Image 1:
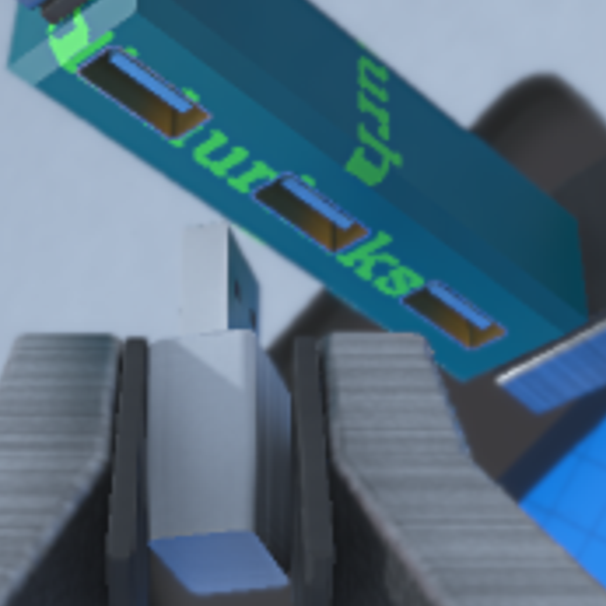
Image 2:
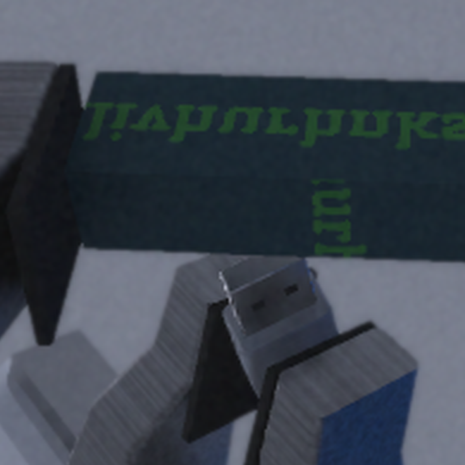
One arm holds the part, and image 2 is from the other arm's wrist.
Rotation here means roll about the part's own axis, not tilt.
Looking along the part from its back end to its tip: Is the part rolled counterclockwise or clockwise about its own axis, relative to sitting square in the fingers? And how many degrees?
16.0° counterclockwise

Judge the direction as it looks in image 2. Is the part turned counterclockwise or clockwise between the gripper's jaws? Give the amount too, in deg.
16.0° clockwise
